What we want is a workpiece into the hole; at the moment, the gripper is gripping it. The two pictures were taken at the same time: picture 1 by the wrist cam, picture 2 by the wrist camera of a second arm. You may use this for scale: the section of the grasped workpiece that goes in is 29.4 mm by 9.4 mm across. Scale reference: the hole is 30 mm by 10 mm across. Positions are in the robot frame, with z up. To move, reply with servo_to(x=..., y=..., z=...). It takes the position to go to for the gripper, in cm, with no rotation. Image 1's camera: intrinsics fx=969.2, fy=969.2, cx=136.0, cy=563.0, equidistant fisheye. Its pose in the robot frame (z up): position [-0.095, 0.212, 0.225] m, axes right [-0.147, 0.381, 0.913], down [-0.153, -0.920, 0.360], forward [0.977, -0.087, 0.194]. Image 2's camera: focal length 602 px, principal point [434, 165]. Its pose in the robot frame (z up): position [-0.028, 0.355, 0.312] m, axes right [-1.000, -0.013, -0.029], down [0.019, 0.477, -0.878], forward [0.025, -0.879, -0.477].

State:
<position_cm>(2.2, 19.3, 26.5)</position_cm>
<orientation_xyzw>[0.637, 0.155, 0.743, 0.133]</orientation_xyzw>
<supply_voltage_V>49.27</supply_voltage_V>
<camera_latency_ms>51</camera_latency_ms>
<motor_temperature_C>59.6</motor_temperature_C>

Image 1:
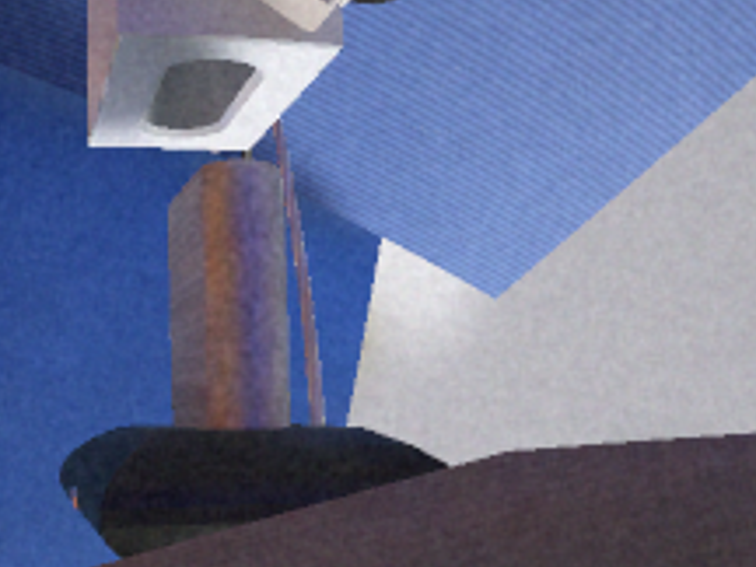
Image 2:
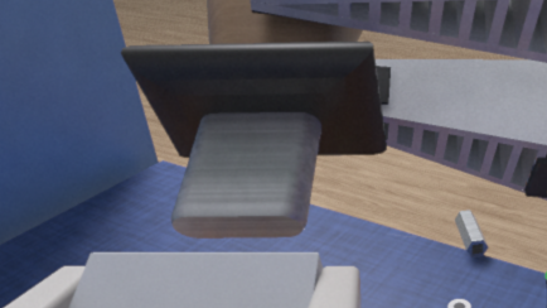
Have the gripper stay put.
servo_to(x=2.2, y=19.3, z=26.5)

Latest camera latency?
51 ms
